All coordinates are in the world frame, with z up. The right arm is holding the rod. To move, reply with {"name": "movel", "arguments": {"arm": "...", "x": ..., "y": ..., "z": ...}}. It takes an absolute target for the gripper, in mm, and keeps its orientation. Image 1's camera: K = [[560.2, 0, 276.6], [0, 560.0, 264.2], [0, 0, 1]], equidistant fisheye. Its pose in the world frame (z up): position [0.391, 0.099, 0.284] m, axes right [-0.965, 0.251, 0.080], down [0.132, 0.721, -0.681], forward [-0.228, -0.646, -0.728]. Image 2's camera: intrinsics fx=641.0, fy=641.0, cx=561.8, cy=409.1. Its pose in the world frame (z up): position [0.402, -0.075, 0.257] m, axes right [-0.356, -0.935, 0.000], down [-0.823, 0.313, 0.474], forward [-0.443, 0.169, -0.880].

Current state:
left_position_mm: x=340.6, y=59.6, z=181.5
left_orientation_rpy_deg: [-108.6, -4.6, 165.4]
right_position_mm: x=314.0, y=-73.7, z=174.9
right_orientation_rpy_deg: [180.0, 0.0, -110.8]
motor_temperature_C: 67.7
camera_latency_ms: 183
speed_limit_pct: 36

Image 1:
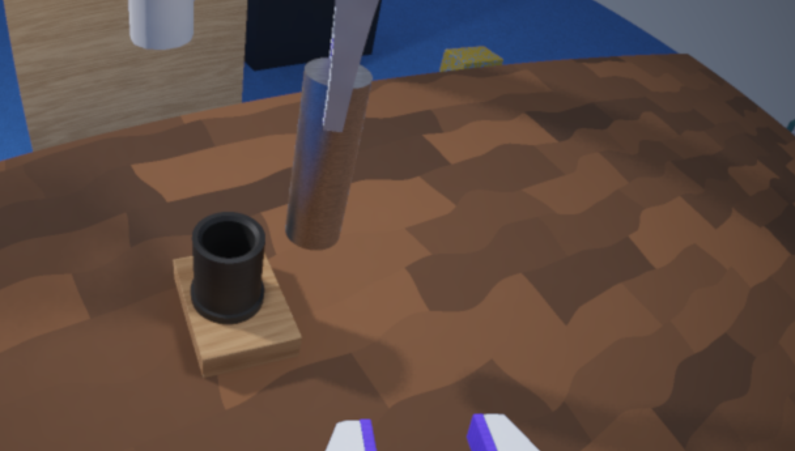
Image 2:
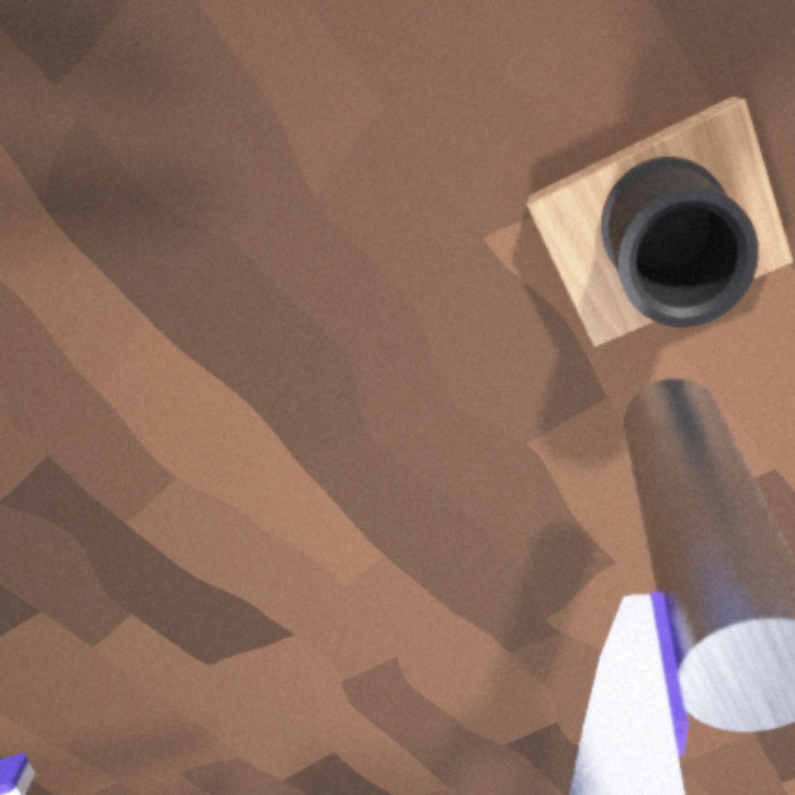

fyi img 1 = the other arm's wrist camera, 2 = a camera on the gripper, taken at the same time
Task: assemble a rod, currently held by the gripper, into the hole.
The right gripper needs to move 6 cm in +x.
{"name": "movel", "arguments": {"arm": "right", "x": 374.0, "y": -73.7, "z": 174.9}}
